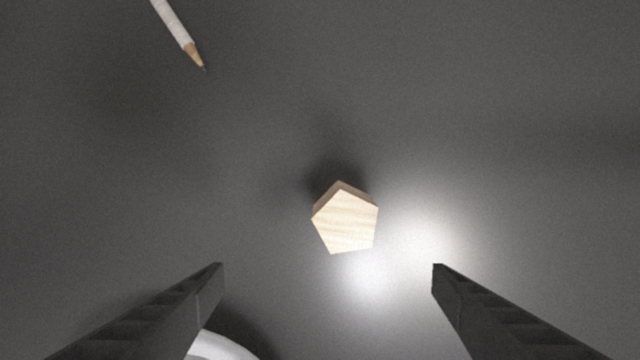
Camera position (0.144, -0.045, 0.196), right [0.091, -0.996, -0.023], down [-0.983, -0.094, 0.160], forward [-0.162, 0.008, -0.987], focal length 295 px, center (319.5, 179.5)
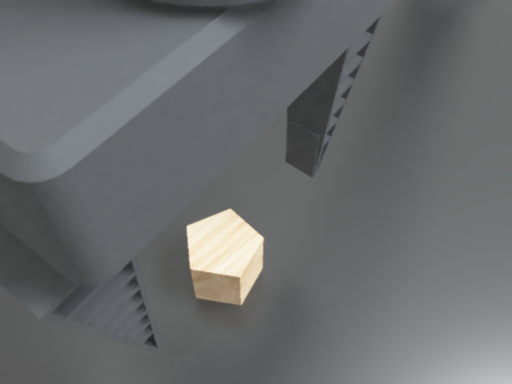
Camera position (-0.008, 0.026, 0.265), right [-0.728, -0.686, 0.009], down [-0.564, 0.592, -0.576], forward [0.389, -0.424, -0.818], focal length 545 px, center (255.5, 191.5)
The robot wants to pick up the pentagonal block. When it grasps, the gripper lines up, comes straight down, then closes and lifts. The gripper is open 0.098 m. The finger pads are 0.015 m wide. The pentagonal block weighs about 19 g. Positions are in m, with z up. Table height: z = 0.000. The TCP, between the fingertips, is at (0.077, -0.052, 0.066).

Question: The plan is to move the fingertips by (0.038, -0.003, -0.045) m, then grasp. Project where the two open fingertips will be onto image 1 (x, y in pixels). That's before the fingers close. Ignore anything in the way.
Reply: (257, 183) and (420, 183)

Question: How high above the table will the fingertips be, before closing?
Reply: 0.021 m

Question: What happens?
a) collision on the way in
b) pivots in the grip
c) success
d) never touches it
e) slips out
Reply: e

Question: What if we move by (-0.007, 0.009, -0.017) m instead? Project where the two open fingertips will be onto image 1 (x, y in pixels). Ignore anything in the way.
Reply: (218, 273) and (401, 273)

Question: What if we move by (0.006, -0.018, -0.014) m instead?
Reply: (269, 256) and (459, 257)
